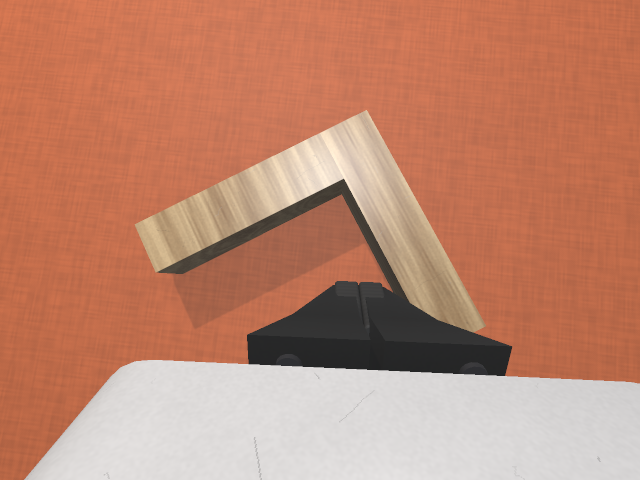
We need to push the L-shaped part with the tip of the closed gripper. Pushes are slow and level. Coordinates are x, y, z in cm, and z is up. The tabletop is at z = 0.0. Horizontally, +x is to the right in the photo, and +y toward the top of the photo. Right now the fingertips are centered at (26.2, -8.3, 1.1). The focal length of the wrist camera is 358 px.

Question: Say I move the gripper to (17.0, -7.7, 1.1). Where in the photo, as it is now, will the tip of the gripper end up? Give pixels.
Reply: (99, 275)

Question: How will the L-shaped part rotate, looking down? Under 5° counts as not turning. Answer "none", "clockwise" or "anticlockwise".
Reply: none

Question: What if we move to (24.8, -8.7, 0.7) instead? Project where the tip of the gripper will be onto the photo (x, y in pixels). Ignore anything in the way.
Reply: (318, 304)

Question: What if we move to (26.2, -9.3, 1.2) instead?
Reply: (358, 321)
